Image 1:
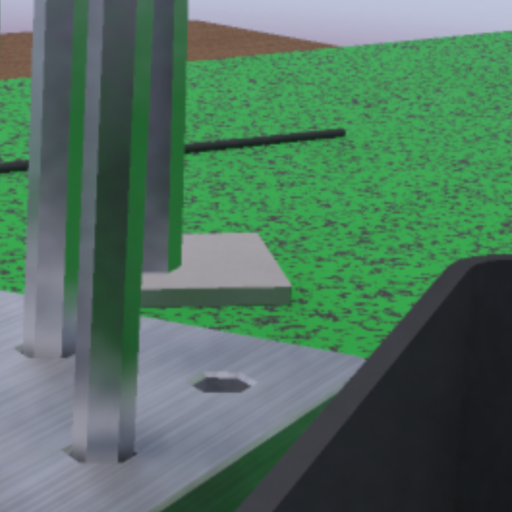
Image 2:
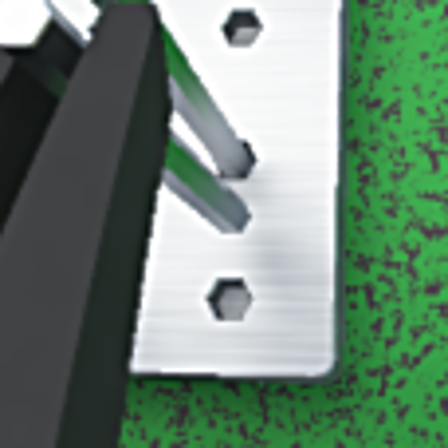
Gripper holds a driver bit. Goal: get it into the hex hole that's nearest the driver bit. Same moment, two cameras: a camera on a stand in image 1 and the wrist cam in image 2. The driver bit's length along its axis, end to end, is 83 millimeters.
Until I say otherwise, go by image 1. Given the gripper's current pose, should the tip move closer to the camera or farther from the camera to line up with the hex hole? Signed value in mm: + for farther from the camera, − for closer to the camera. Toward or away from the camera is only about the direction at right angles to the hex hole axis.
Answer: -7.8
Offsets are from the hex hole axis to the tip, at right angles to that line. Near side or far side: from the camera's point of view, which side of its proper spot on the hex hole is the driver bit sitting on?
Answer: Far side
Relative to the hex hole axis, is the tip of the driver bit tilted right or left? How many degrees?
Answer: 1 degree right
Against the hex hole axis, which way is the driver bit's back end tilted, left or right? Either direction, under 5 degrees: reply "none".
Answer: none
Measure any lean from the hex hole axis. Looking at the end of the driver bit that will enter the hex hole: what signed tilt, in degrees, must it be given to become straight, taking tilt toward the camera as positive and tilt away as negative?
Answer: 2°
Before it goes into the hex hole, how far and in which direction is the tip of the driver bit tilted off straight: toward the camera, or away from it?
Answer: 2° away from the camera
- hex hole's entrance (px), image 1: (221, 382)
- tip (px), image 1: (154, 268)
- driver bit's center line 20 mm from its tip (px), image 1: (158, 107)
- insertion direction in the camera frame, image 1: [-0.09, 0.98, 0.16]
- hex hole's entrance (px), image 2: (228, 299)
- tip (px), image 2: (233, 217)
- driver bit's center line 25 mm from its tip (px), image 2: (190, 178)
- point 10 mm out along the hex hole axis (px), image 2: (216, 290)
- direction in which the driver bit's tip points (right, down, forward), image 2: [0.08, 0.34, 0.94]
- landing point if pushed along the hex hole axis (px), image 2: (246, 232)
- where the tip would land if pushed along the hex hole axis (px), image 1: (150, 360)
